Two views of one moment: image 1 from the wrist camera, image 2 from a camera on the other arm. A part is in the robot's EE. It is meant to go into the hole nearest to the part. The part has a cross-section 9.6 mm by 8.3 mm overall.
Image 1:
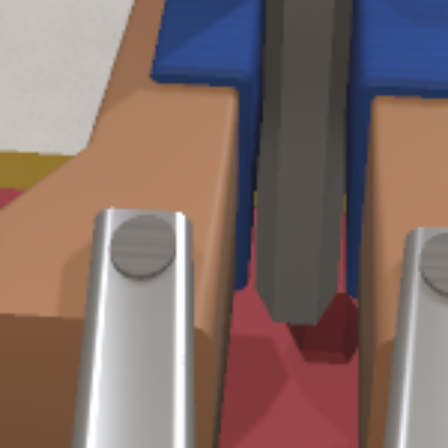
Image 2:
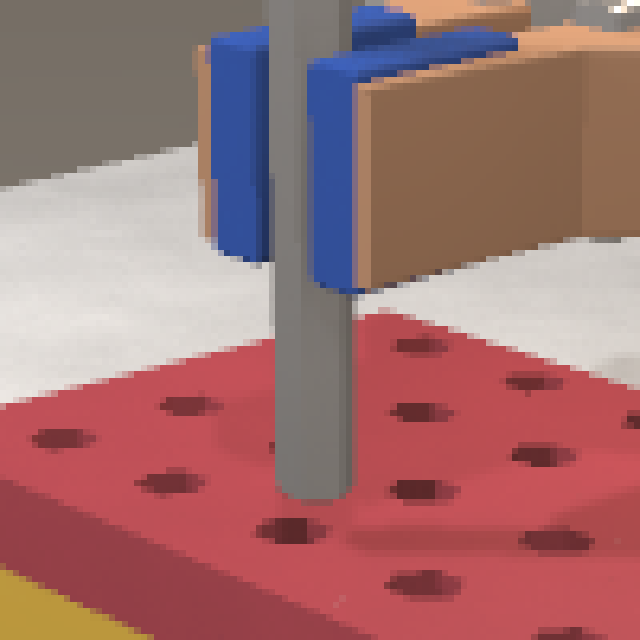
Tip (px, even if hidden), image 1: (295, 292)
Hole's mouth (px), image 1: (327, 326)
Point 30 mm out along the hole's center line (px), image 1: (342, 148)
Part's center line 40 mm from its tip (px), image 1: (308, 24)
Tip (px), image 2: (316, 490)
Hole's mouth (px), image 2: (293, 531)
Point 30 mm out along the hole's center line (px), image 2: (293, 292)
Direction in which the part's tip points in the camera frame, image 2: [0.02, 0.88, 0.47]
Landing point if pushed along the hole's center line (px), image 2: (316, 539)
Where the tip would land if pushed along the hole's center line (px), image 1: (293, 326)
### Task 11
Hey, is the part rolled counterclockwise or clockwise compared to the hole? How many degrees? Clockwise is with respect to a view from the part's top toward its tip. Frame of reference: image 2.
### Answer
0 degrees
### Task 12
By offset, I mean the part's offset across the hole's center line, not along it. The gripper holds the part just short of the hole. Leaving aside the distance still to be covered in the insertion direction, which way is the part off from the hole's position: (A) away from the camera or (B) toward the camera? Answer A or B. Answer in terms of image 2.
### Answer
B
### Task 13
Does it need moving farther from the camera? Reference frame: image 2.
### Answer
Yes.
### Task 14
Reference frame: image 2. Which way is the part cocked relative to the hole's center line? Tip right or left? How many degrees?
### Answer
Right, 1 degree
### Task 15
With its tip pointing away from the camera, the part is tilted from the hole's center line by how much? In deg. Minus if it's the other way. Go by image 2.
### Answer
2
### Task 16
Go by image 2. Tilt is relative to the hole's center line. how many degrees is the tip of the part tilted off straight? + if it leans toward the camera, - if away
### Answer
-2°
